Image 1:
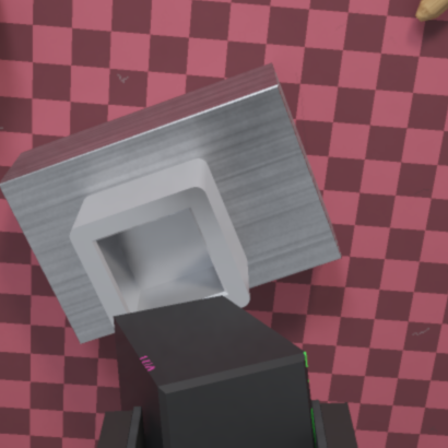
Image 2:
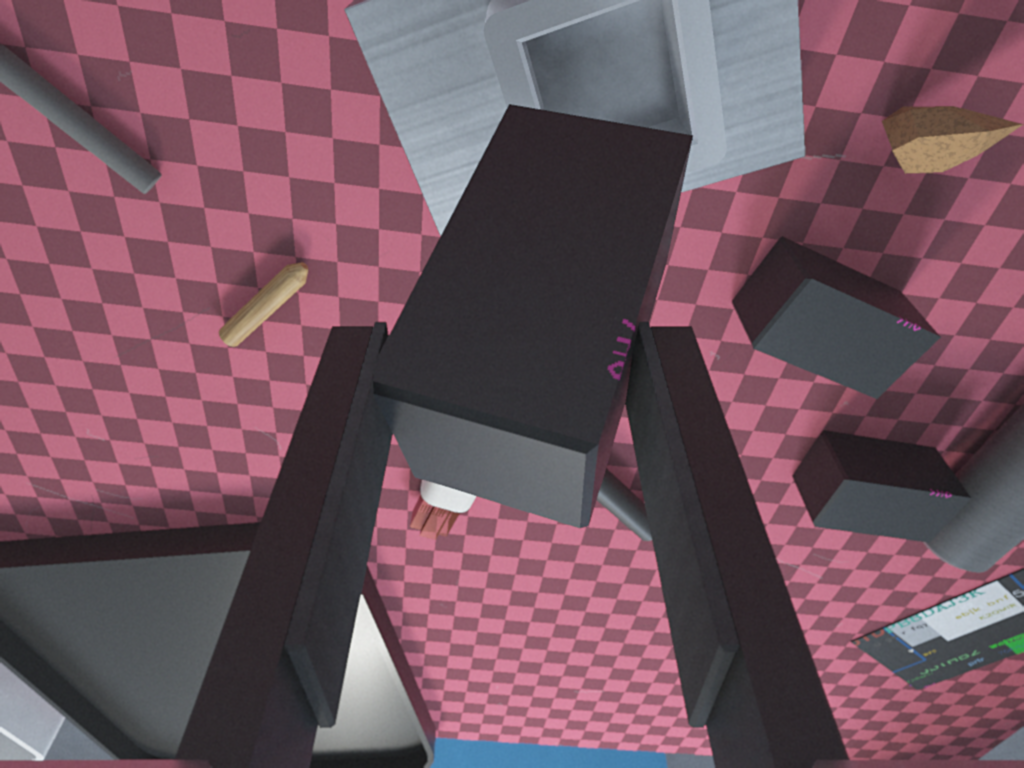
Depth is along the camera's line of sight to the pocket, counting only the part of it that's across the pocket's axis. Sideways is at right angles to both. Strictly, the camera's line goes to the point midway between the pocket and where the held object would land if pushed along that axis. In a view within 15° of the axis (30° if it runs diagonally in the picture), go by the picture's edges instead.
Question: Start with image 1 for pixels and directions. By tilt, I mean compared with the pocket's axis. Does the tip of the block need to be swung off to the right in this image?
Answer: Yes.

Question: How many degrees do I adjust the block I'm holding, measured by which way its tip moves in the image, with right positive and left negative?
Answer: 15°

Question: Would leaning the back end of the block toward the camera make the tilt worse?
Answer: Yes

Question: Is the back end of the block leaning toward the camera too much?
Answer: Yes

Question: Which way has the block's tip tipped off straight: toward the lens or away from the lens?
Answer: Away from the lens, by 25°.

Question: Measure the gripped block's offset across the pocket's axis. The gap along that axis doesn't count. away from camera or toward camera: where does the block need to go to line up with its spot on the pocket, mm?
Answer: away from camera, 2.5 mm

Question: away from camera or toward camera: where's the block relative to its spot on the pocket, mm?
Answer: toward camera, 2.5 mm

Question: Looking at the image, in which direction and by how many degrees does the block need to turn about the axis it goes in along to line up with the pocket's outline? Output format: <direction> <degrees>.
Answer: counterclockwise 18

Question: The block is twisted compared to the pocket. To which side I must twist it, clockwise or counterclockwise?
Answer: Counterclockwise

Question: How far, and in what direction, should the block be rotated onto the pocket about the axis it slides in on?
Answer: 18 degrees counterclockwise

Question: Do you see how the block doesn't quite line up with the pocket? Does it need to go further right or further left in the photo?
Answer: It needs to go further left.

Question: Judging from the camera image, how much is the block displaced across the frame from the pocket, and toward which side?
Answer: 4.7 mm toward the right
